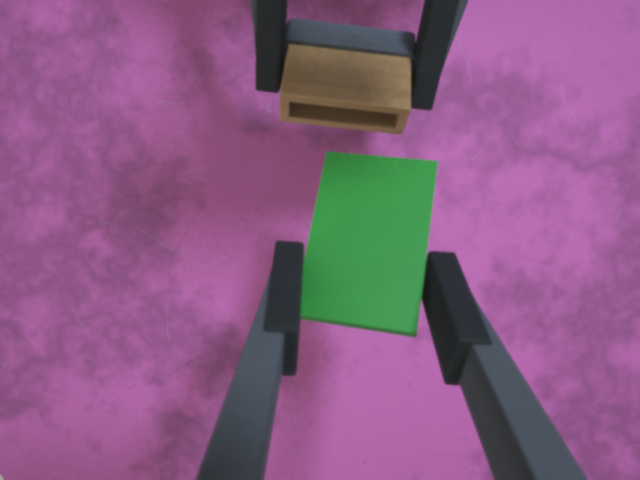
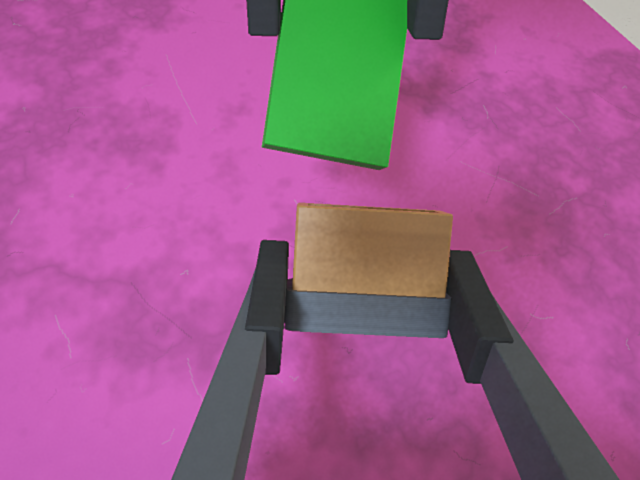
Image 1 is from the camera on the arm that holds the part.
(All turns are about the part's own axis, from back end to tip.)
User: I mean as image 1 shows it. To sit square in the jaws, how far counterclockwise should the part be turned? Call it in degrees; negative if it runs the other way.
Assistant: -12.7
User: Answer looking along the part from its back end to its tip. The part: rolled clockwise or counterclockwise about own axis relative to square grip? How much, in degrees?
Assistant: Counterclockwise, 12.7°
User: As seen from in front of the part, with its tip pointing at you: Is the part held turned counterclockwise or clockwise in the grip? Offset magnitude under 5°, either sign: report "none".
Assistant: Clockwise
